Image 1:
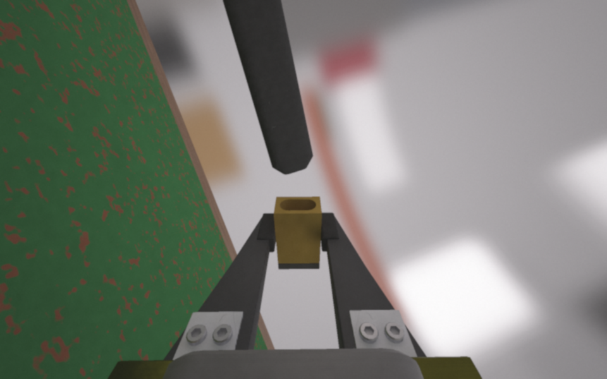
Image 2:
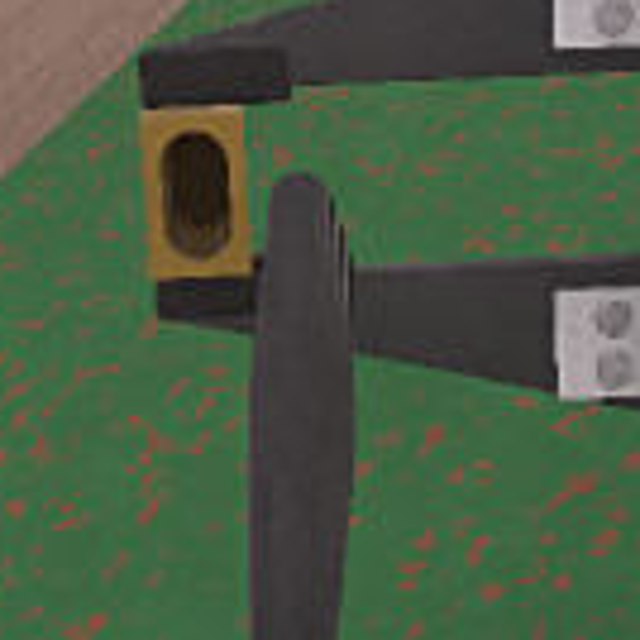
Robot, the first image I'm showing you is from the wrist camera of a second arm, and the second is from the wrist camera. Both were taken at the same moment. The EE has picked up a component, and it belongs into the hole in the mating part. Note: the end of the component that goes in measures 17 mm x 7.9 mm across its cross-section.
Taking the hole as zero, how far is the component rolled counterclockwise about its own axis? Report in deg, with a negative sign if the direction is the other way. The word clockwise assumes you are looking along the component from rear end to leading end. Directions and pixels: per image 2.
16.3
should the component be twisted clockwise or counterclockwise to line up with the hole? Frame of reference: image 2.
clockwise
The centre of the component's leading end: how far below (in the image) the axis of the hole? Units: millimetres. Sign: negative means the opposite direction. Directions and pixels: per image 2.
0
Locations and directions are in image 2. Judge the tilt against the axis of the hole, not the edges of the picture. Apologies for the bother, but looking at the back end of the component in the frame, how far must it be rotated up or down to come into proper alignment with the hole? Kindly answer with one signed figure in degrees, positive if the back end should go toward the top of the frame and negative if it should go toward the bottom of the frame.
+12.0°
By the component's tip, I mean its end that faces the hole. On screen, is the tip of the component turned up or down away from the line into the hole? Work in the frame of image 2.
up
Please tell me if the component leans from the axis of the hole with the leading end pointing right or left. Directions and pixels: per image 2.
right
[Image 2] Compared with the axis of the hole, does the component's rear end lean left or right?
left
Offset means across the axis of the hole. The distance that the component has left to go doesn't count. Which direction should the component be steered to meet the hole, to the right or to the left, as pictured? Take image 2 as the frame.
It should be steered to the left.
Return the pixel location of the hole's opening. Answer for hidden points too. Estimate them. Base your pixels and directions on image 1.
(297, 204)
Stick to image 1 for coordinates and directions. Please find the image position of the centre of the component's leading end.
(294, 169)
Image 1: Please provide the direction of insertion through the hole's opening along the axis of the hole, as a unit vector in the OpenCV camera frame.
[0.00, 0.85, 0.52]
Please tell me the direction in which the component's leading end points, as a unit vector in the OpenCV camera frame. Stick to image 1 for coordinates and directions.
[0.21, 0.87, 0.46]
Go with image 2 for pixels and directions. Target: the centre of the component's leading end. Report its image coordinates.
(312, 221)
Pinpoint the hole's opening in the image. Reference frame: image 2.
(196, 196)
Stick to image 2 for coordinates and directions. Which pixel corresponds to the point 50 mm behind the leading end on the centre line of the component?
(304, 381)
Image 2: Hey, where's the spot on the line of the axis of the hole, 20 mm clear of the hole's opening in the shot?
(193, 214)
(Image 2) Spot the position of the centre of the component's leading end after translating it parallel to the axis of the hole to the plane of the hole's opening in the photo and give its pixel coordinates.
(303, 194)
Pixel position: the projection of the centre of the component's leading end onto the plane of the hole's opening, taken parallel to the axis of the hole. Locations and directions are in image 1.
(296, 224)
